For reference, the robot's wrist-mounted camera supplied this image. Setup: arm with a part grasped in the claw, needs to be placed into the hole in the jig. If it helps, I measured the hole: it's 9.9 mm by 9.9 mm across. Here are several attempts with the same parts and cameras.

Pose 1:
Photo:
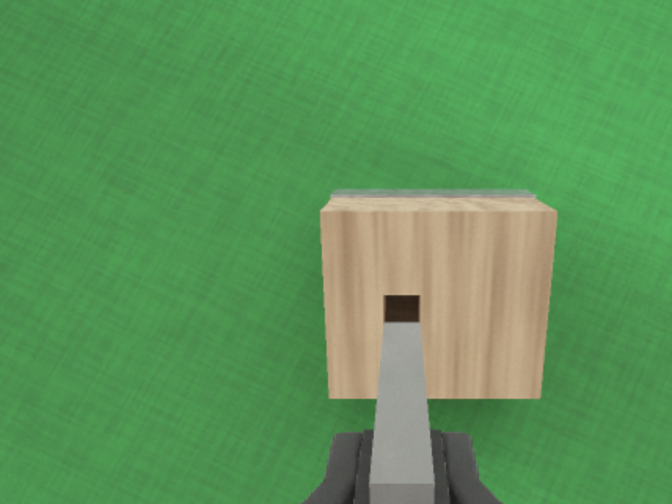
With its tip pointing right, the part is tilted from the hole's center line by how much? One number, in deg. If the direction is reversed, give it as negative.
0.0
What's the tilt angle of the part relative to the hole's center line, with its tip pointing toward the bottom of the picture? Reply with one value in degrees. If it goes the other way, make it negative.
0.0
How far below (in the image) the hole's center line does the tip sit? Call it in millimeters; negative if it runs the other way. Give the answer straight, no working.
0
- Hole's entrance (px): (401, 313)
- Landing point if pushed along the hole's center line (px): (401, 313)

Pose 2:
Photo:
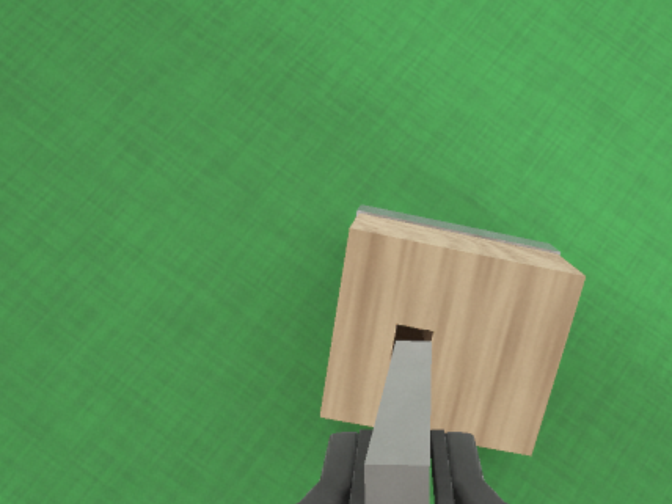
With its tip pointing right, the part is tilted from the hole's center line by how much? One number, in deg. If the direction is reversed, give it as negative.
+1.9
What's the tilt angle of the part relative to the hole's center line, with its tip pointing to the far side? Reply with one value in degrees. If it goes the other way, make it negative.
+4.1
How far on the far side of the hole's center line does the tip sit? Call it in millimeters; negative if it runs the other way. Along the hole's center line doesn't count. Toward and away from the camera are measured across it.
-2
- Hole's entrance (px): (411, 345)
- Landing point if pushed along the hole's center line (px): (413, 339)

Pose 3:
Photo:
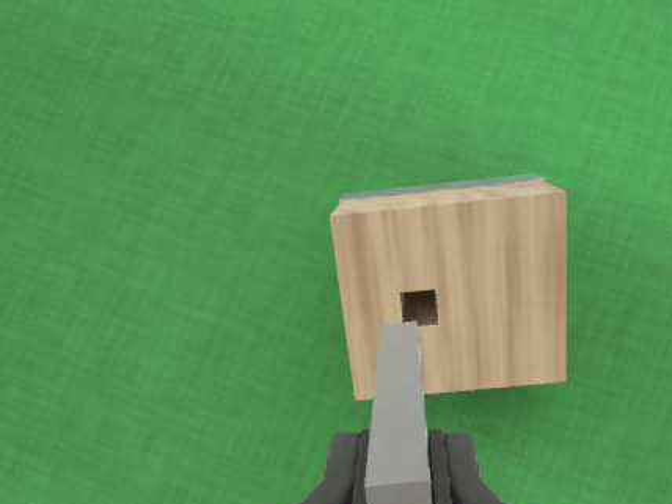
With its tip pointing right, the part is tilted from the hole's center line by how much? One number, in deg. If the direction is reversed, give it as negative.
-0.5
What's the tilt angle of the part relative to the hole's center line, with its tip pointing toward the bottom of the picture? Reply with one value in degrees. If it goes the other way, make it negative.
+0.1
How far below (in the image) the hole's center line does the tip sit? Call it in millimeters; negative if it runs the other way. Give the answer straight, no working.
+1
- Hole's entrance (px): (419, 308)
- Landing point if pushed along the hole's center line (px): (402, 311)
